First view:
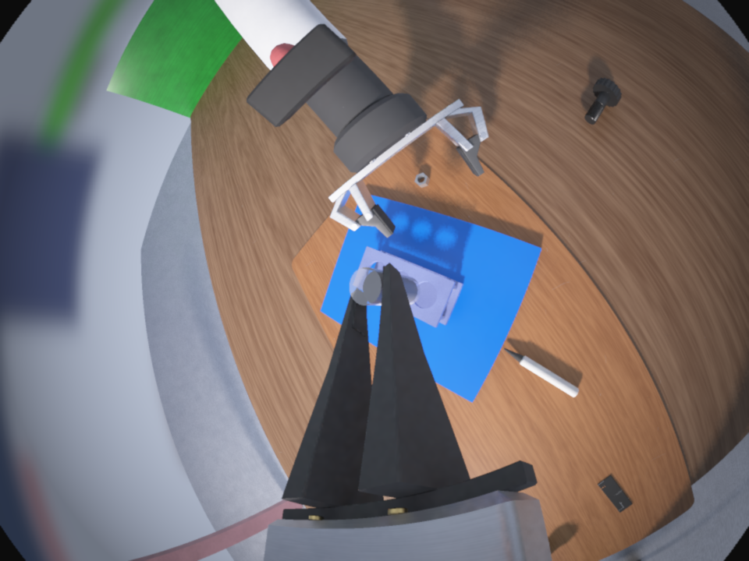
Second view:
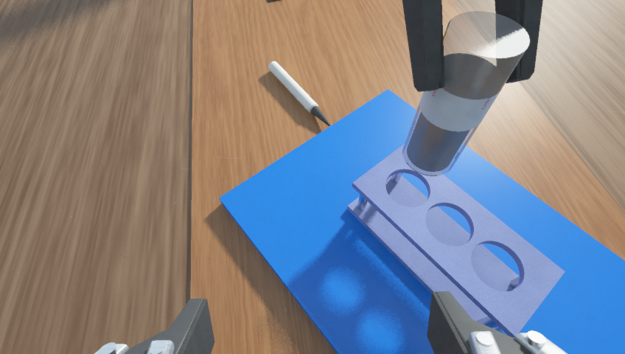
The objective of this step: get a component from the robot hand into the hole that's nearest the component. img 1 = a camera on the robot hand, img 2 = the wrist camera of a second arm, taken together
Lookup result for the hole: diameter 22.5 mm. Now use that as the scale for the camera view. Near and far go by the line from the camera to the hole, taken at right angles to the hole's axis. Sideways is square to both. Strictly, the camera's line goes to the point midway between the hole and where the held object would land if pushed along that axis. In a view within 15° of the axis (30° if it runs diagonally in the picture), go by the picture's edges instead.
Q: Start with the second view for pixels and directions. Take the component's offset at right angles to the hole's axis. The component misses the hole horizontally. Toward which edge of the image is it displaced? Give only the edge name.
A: right

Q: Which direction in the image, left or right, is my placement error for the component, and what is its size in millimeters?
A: Right, 1.4 mm

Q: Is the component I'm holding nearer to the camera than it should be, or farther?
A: It's nearer than it should be.

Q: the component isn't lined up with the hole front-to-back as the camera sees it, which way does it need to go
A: back, away from the camera
